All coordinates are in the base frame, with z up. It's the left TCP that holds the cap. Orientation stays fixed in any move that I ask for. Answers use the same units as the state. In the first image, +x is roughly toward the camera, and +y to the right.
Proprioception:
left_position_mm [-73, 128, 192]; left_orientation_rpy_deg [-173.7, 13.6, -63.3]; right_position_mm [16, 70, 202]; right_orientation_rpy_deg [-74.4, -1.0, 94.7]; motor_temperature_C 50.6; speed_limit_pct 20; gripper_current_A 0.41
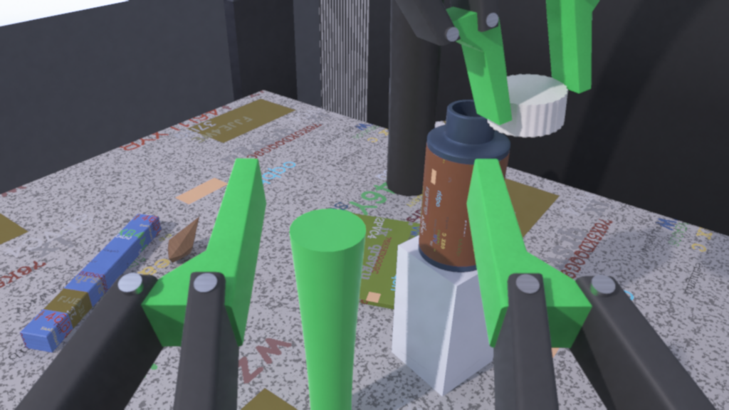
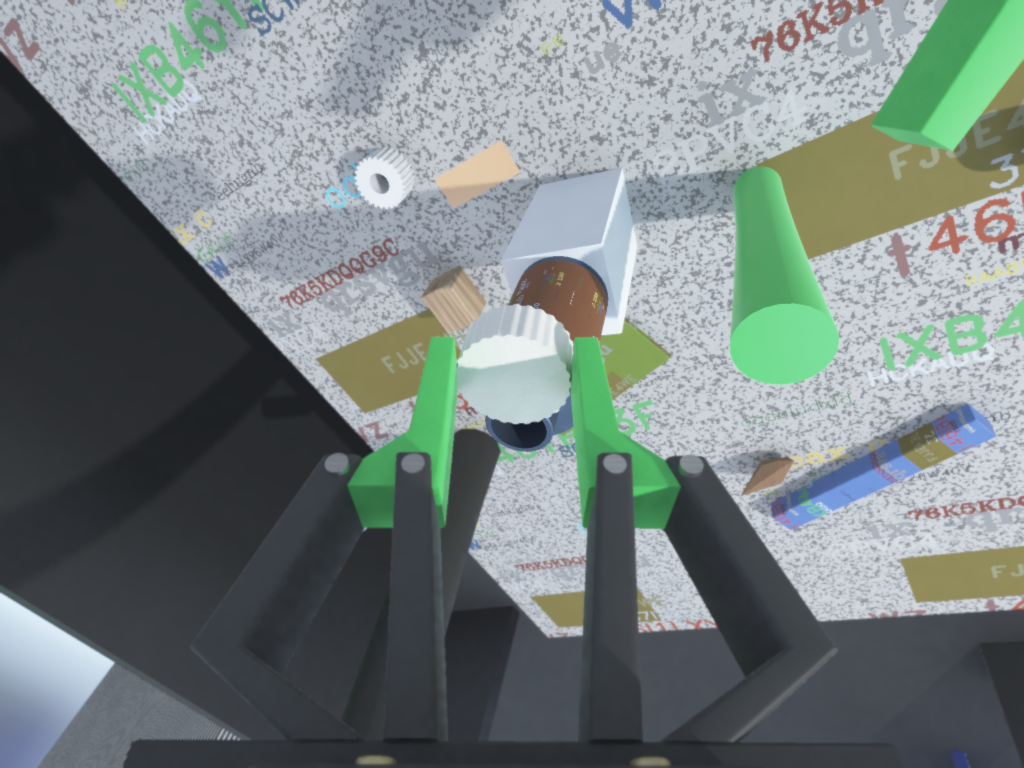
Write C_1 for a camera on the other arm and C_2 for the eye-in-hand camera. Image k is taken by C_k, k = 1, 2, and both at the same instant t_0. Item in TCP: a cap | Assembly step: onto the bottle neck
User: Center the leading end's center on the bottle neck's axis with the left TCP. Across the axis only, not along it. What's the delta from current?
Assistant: [-40, -17, 0]
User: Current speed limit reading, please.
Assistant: 20%
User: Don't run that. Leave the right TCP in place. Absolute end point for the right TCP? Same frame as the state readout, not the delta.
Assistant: [16, 70, 202]
